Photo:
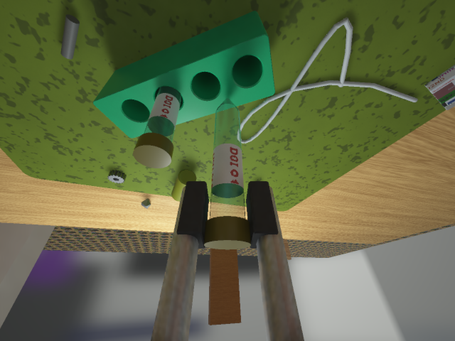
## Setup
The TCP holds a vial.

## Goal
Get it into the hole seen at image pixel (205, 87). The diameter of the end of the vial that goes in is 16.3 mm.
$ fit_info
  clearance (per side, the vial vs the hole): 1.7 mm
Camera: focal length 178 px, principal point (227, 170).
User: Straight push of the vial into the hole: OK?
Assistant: No. Swing the vial's back end 3° toward the camera, pivoting on its tip. Shift the vial 15.2 mm left and 8.6 mm toward the camera. Then slide it straight in.

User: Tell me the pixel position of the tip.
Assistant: (227, 100)

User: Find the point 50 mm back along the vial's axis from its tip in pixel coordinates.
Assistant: (227, 155)

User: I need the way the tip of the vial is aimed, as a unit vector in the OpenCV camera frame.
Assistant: [0.00, -0.84, 0.55]

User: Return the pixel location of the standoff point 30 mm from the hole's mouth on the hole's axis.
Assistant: (203, 114)

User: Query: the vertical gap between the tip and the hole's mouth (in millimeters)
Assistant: 1.9 mm

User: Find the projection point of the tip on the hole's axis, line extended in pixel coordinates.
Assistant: (205, 88)

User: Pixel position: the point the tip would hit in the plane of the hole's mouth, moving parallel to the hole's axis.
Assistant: (227, 99)
